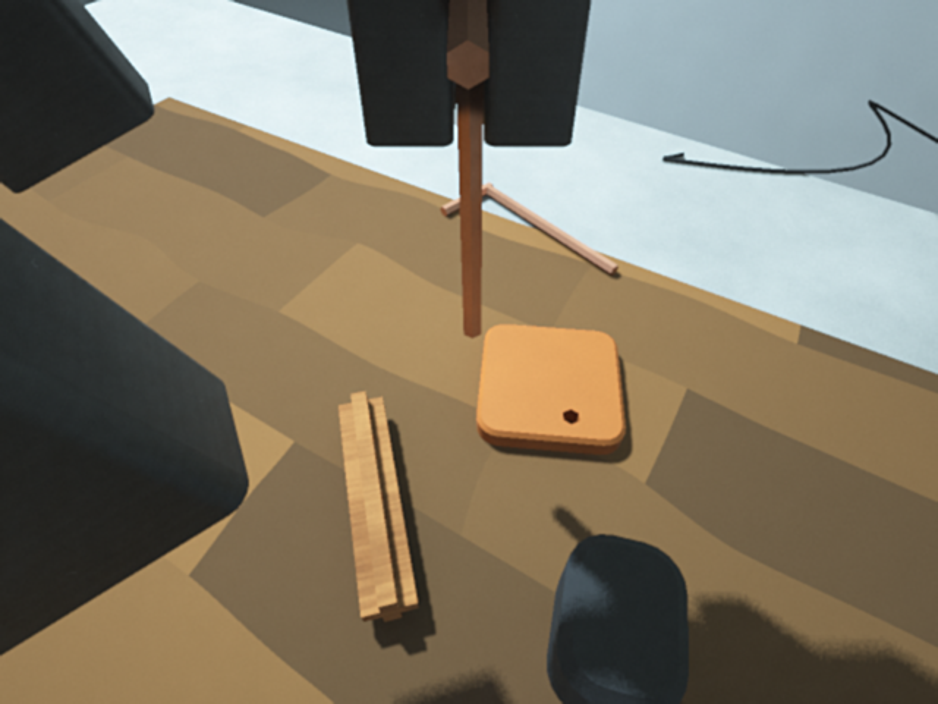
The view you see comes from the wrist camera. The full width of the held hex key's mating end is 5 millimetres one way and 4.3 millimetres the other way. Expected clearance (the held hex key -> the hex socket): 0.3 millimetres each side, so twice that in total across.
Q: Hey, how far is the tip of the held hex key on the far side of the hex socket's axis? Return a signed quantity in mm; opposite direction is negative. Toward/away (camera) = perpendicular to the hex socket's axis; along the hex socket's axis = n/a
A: -7.7
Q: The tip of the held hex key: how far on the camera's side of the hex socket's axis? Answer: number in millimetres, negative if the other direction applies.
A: 7.7
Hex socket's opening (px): (571, 416)
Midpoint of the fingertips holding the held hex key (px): (469, 117)
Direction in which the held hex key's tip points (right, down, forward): [0.01, 0.61, 0.80]
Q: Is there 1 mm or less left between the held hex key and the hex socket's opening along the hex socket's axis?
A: No
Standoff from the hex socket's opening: 42.5 mm
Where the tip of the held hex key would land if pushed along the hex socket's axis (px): (471, 422)
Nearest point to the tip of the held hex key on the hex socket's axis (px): (596, 325)
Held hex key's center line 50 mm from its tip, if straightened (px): (474, 143)
